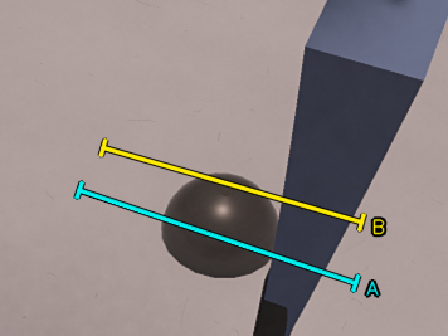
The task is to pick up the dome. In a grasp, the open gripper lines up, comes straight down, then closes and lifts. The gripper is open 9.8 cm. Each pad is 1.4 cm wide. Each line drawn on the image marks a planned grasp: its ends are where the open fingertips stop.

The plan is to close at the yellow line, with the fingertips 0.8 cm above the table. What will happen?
It slips out of the fingers as they lift.
